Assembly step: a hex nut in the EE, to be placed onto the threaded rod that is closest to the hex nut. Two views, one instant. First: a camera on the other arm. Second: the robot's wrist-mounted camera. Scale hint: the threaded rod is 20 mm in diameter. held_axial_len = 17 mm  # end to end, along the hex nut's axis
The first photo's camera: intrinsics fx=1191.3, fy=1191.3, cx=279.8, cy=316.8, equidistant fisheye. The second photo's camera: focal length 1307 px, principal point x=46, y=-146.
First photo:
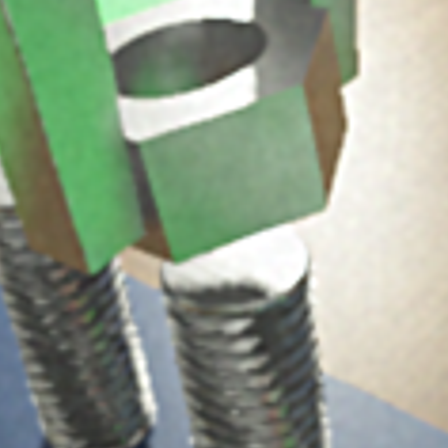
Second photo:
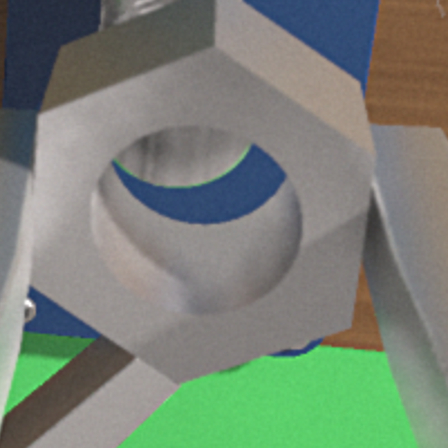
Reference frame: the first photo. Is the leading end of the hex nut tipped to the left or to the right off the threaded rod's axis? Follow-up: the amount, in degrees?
5° right
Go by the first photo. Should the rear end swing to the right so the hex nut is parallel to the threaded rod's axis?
Yes
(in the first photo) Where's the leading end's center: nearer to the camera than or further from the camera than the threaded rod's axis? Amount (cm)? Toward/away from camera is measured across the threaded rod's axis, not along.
0.41 cm further
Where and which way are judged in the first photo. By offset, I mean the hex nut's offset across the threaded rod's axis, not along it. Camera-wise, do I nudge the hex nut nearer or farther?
nearer
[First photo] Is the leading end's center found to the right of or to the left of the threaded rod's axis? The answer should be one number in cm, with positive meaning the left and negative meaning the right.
0.10
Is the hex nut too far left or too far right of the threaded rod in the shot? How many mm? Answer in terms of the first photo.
Left, 1.0 mm
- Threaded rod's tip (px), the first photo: x=234, y=261
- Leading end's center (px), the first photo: x=213, y=175
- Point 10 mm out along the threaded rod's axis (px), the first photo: x=224, y=194
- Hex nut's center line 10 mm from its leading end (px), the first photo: x=195, y=106
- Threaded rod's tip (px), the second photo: x=176, y=119
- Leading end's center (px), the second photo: x=199, y=140
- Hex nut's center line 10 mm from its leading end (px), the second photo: x=197, y=186
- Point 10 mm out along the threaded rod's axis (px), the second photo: x=178, y=165
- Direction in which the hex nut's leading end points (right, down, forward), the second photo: [0.14, -0.25, 0.96]
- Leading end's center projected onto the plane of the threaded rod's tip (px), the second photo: x=196, y=93
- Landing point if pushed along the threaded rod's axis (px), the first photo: x=223, y=243
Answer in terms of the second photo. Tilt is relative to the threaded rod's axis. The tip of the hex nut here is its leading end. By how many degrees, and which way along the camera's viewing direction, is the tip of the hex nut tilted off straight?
4° away from the camera
